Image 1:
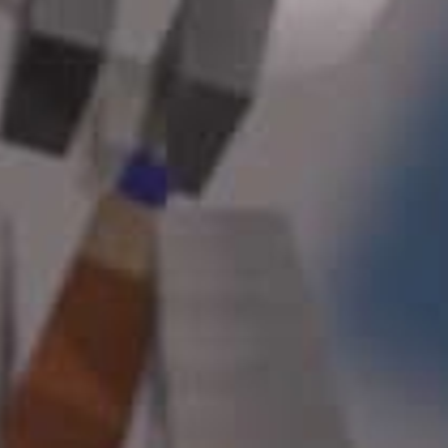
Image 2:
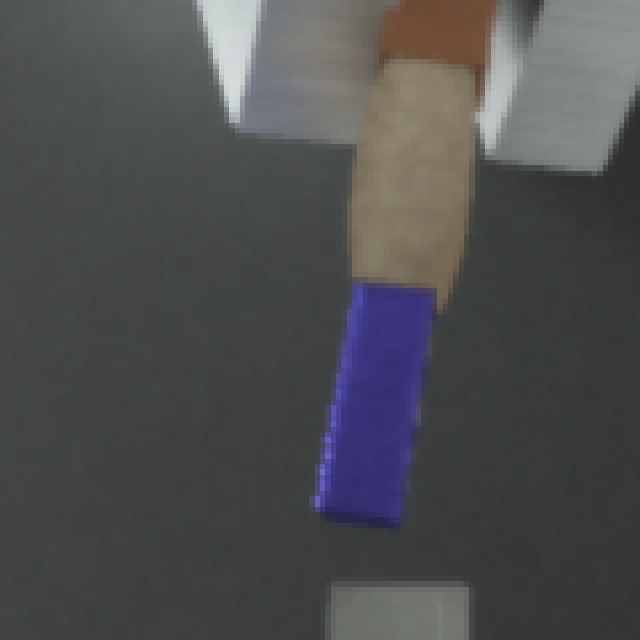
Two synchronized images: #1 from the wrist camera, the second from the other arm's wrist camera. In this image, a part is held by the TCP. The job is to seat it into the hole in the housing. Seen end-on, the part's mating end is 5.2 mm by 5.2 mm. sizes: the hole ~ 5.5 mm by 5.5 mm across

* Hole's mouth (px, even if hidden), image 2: x=399, y=595
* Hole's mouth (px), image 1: x=118, y=169
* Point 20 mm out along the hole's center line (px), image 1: x=114, y=266
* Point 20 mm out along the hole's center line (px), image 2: x=402, y=301
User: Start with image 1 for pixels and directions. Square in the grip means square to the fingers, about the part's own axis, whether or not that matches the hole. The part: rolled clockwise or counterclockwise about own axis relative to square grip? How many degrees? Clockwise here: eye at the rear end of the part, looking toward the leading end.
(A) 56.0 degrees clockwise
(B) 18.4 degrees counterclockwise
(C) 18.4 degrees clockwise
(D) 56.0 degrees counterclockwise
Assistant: C
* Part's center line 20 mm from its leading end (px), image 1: x=120, y=258
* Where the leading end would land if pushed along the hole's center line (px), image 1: x=145, y=164
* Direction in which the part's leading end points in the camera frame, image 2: [-0.15, 0.95, -0.27]
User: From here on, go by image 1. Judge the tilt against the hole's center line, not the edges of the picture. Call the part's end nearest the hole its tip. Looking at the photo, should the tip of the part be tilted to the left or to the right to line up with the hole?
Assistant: To the left.
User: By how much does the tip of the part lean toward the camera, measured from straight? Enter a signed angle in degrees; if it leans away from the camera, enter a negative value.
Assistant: -7.5°
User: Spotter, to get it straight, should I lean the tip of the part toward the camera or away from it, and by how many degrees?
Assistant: Toward the camera, 7.5°
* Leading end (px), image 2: x=359, y=519
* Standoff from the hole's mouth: 4.5 mm
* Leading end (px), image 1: x=145, y=183
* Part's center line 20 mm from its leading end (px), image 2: x=408, y=225
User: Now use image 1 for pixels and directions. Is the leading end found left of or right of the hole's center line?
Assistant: Right
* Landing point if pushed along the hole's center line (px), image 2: x=357, y=590
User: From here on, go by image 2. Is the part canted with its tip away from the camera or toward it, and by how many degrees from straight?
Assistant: Tip away from the camera, 5.4°
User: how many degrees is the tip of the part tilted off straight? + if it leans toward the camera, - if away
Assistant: -5.4°
